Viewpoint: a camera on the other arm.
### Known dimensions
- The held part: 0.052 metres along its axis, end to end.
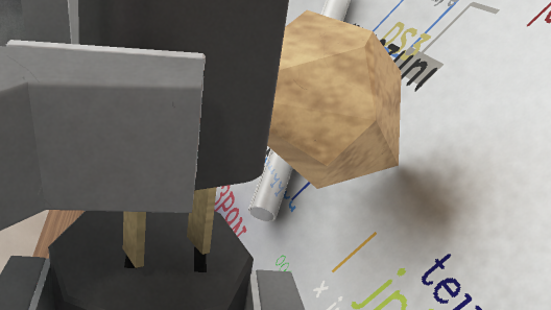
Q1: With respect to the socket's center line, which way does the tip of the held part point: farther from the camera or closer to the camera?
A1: closer

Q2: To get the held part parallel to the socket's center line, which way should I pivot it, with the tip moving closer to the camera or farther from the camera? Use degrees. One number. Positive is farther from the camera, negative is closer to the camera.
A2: 7.1

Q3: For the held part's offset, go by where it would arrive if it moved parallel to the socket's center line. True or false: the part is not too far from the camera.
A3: True

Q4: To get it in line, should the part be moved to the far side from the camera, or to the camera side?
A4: To the far side from the camera, 2.8 mm.

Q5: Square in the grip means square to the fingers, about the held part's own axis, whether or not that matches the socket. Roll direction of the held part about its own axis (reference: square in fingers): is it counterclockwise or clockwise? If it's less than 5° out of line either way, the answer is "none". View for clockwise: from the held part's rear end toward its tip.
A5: counterclockwise

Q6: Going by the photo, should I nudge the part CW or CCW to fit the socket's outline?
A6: Nudge it 26.0° CW.

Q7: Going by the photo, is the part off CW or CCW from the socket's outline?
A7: It's off 26.0° CCW.

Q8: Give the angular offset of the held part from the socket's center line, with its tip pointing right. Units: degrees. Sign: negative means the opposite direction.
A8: -0.7

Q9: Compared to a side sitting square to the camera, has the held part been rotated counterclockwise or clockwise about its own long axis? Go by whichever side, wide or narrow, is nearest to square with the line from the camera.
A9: counterclockwise
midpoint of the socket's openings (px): [166, 257]
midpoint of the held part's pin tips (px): [166, 252]
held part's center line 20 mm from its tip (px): [172, 149]
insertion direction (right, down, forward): [-0.04, 0.82, 0.57]
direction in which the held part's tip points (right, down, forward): [-0.05, 0.89, 0.46]
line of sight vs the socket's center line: 49.2°
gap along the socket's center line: 3.6 mm
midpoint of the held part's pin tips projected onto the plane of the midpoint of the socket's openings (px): [165, 267]
